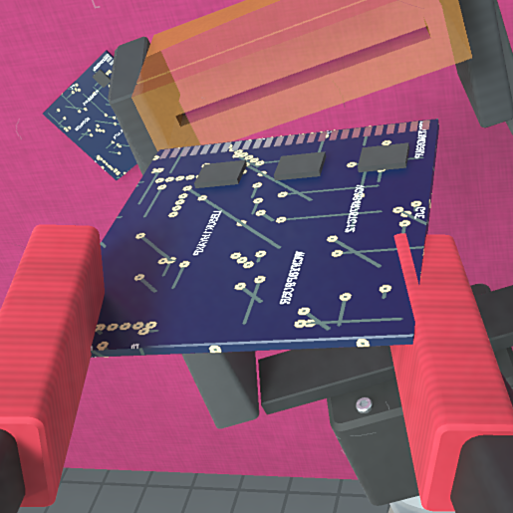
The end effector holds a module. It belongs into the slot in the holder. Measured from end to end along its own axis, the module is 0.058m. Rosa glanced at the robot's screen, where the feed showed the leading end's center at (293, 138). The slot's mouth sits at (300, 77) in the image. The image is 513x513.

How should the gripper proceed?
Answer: Tilt the module's rear end 12° to the right and 3° toward the viewer, pivoting on its leading end. Twist it 8° anticlockwise, as seen from its rear end. Move the module 2.1 mm to the right and 3.3 mm toward the viewer. Then slide it straight in.
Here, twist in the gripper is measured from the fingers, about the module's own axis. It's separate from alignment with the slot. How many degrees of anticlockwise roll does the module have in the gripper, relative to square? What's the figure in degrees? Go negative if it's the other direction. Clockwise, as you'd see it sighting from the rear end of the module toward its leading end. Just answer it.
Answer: 15
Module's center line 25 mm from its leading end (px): (264, 212)
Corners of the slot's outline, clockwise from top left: (175, 115), (427, 25), (431, 37), (180, 126)
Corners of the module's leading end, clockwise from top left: (162, 148), (434, 118), (435, 126), (165, 156)
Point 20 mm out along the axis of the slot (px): (303, 117)
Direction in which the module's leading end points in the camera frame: [0.19, -0.60, 0.78]
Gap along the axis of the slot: 21.3 mm
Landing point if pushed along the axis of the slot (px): (290, 94)
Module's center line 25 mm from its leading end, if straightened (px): (297, 204)
